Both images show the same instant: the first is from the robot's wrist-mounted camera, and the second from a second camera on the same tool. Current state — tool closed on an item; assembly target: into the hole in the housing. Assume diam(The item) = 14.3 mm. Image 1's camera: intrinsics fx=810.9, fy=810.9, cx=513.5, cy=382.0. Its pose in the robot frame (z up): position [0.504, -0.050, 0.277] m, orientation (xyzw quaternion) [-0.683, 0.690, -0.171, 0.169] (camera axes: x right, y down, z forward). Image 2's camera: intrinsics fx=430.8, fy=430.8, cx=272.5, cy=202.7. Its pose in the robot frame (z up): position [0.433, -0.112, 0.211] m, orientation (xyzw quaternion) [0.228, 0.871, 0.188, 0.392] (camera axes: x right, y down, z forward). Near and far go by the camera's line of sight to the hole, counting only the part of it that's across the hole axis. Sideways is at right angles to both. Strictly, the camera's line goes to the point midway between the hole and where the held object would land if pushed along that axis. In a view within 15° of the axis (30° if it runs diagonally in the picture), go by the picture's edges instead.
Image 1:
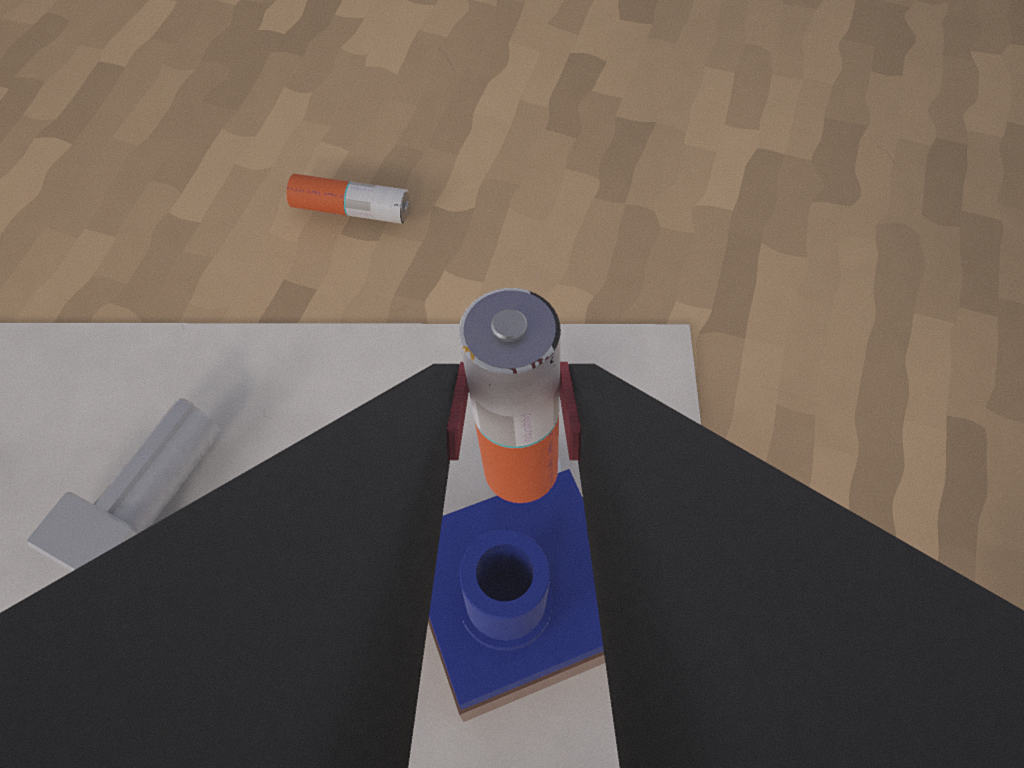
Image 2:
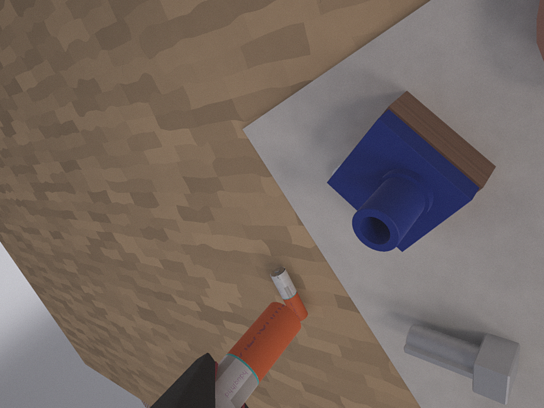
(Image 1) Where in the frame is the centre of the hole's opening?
(504, 572)
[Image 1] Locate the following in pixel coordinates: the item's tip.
(521, 468)
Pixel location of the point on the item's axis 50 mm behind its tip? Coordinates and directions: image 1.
(509, 328)
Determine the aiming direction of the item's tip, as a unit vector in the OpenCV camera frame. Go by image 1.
[0.04, 0.48, 0.87]
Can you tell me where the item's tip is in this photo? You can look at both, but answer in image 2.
(285, 316)
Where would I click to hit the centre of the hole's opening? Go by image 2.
(374, 230)
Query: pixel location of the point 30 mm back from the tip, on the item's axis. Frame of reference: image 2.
(232, 380)
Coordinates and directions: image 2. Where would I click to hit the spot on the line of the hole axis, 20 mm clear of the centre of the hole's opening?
(353, 256)
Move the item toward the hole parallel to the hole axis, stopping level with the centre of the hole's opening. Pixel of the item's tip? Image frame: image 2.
(363, 225)
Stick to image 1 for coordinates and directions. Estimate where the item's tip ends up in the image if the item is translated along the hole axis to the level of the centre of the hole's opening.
(519, 556)
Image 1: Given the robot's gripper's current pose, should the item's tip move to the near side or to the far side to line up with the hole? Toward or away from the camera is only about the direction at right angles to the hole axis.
near side
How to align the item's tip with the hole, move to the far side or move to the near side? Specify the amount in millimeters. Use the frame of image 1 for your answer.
near side, 4.1 mm
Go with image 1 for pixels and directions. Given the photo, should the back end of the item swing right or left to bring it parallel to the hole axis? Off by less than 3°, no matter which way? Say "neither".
neither
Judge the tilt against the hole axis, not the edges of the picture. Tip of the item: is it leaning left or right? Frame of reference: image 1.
Right.
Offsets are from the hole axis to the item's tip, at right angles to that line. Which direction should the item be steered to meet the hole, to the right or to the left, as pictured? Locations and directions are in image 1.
It should be steered to the left.
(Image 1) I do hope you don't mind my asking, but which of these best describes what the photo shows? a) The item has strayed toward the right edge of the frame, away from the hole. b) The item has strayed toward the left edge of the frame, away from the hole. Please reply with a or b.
a
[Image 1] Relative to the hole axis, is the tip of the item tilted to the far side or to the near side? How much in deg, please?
near side, 1°
